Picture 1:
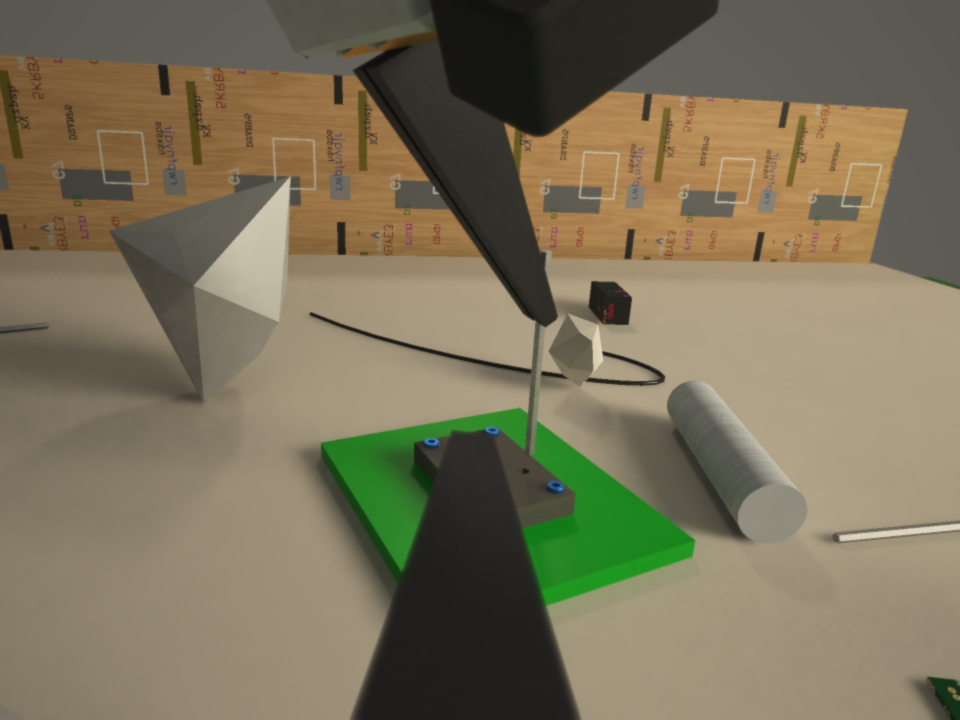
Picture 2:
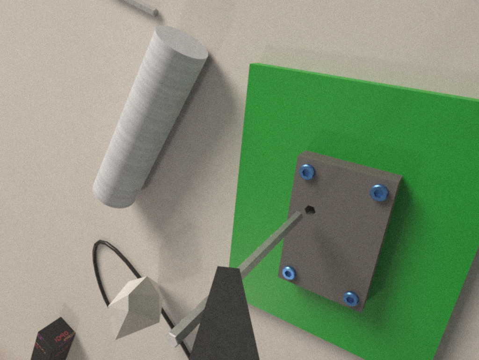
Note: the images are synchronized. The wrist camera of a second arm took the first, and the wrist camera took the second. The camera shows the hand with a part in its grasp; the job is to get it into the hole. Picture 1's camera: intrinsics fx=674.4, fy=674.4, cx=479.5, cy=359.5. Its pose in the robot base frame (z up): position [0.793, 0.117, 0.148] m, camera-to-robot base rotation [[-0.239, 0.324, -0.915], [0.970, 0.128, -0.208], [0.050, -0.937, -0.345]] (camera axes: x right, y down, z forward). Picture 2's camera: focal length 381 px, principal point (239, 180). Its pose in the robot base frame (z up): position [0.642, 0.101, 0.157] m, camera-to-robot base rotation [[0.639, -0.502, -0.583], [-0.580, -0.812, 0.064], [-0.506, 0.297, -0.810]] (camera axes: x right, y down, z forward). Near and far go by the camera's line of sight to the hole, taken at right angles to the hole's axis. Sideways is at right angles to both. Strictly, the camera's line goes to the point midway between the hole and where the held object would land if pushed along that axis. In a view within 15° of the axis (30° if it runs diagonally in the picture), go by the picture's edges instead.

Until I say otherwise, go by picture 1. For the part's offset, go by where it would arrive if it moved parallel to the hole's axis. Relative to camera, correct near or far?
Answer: Near

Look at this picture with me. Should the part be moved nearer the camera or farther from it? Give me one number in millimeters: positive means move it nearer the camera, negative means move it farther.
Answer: +1.3 mm
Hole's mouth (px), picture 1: (523, 470)
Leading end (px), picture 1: (529, 453)
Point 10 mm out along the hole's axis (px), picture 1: (525, 448)
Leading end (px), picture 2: (298, 215)
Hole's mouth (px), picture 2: (310, 210)
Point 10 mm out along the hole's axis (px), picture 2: (301, 219)
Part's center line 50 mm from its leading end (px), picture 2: (235, 277)
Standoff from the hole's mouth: 7.4 mm
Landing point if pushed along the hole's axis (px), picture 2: (305, 209)
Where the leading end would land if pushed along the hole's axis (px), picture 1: (528, 469)

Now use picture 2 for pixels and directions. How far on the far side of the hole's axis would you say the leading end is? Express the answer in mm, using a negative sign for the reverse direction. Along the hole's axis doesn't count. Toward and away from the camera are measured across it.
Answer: 1.2

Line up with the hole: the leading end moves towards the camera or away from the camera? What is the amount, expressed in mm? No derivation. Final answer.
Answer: Towards, 1.2 mm
